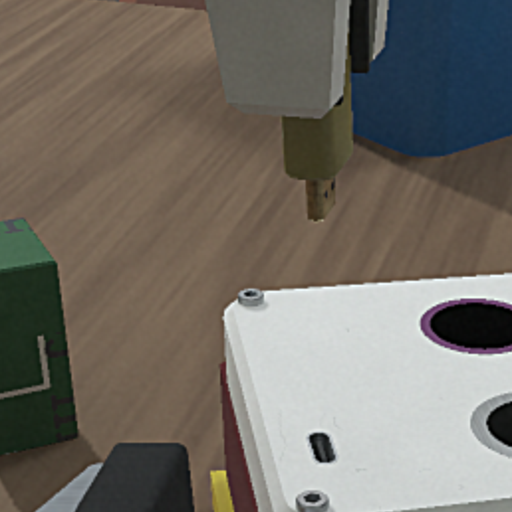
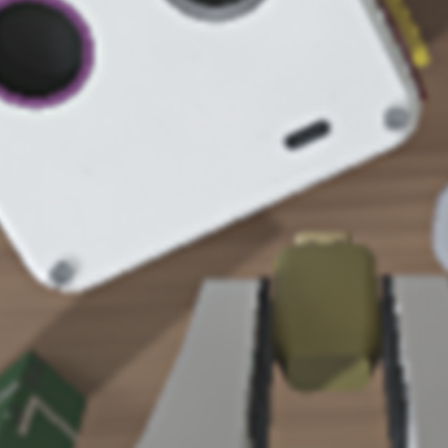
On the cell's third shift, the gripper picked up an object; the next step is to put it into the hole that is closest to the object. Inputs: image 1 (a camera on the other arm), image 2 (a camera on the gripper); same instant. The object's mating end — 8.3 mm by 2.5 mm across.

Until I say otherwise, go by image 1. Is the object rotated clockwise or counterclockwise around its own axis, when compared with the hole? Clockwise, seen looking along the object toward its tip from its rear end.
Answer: clockwise

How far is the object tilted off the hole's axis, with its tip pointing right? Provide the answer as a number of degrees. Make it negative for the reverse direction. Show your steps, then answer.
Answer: Tip at (321, 211)
10 mm back along its center line: (318, 143)
If it were straight, that would be at (321, 144)
The difference has a component of 2.6 px left
At about 7.34 px/mm, that's 2.6 / 7.34 = 0.4 mm
Its rear end leans asin(0.4 / 10) = 2° that way, so its tip points right
So: 2

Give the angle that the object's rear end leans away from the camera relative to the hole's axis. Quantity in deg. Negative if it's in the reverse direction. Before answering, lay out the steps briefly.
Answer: If it were straight, the object would be seen about 67° from end-on
It's seen about 69° from end-on
Its rear end leans 69 - 67 = 2° farther from the camera, so its tip points closer to the camera
So: 2

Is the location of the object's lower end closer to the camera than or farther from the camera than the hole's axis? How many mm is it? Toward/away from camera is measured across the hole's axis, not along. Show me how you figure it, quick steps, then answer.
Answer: Image 1: tip at (321, 211), hole at (322, 447)
Image 2: tip at (324, 239), hole at (307, 135)
Let g be the gap along the axis, d the offset away from image 1's camera, and s the offset to the right in image 1
s ≈ 0.4 mm
In image 1 it looks 33.5 mm out along the axis: 0.84 g + 0.54 d = 33.5
In image 2 it looks 1.8 mm across the axis (right is positive): -0.97 d - 0.24 s = 1.8
Solving: g = 41.1 mm, d = -2.0 mm
So: closer, 2.0 mm
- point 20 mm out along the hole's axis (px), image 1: (320, 337)
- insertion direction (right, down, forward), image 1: [-0.07, 0.84, 0.53]
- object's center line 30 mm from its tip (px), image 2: (327, 369)
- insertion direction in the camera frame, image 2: [-0.03, -0.28, 0.96]
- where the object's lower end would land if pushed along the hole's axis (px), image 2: (317, 130)
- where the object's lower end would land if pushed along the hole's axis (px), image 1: (324, 454)

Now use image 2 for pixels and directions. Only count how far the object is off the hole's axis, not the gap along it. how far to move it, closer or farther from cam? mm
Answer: farther, 0.8 mm

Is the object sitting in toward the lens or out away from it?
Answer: in
